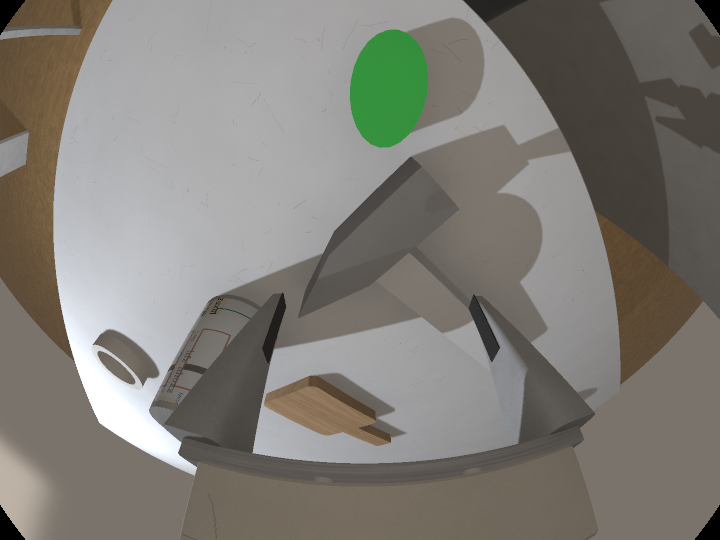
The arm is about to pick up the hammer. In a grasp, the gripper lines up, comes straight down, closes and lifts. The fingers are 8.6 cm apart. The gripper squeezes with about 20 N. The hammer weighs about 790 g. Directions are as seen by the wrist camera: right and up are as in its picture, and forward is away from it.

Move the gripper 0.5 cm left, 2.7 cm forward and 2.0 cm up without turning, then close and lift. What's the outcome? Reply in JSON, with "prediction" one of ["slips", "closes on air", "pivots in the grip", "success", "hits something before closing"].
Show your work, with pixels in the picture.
Open fingertips: (289, 257) and (443, 260)
Their height above the table: 3.5 cm
Way in: clear.
Between the pads: nothing. They close 0.4 cm short of it.
Answer: {"prediction": "closes on air"}

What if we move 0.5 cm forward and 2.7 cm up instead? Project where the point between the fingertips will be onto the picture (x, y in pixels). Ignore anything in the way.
(379, 242)

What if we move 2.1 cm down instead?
(379, 348)

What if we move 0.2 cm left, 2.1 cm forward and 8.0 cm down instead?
(371, 429)

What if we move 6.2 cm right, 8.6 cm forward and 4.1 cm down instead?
(447, 338)
